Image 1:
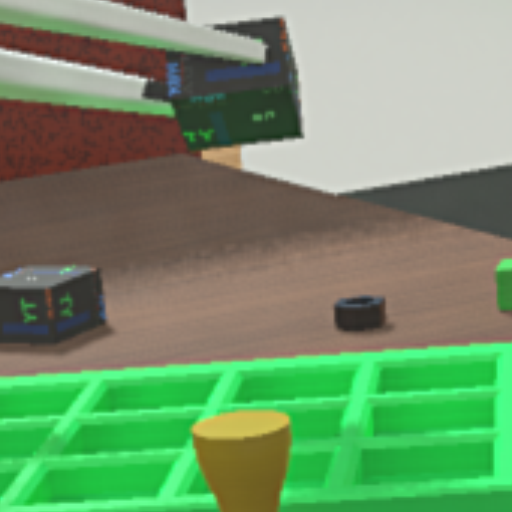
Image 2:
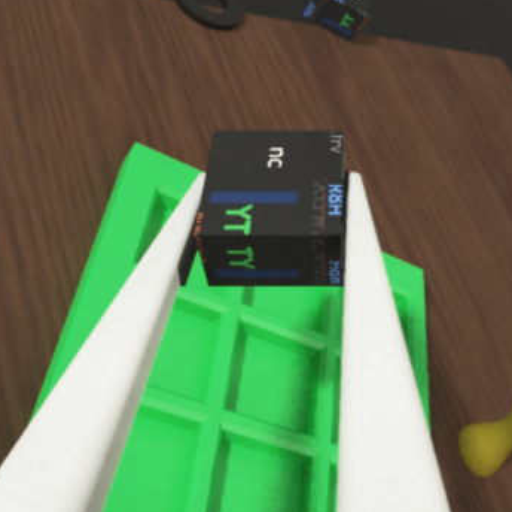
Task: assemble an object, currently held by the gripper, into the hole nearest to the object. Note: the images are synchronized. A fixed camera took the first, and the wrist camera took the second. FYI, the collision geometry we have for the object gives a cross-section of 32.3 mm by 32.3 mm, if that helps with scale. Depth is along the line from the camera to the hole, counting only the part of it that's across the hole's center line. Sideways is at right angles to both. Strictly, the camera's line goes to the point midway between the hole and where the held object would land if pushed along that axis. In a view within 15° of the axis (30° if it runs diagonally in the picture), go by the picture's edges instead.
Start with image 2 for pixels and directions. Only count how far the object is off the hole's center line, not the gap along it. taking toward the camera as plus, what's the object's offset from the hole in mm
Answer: +7.2 mm
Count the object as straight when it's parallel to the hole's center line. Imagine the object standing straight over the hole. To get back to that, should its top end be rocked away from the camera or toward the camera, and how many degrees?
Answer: Away from the camera, 19.2 degrees.
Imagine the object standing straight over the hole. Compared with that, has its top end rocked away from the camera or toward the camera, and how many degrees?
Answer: Toward the camera, 19.2 degrees.
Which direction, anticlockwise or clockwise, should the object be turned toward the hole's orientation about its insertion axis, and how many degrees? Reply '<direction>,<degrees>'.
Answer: clockwise,2.2
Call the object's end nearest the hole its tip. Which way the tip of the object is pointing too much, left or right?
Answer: It points too much to the right.
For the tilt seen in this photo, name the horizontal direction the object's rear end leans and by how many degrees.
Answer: Left, 28.4°
